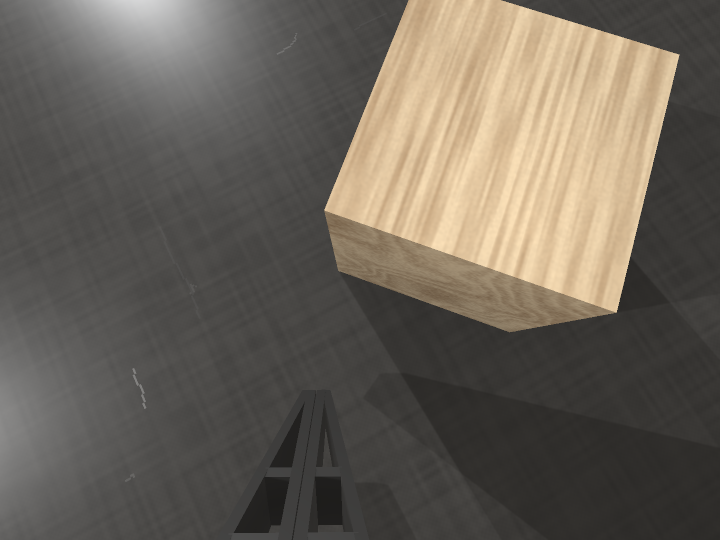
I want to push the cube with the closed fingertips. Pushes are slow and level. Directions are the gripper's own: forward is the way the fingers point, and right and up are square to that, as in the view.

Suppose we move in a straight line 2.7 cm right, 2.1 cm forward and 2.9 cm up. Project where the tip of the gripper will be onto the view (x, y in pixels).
[426, 251]

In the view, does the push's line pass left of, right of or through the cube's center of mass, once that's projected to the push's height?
Through it

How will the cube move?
It slides along with almost no turn.
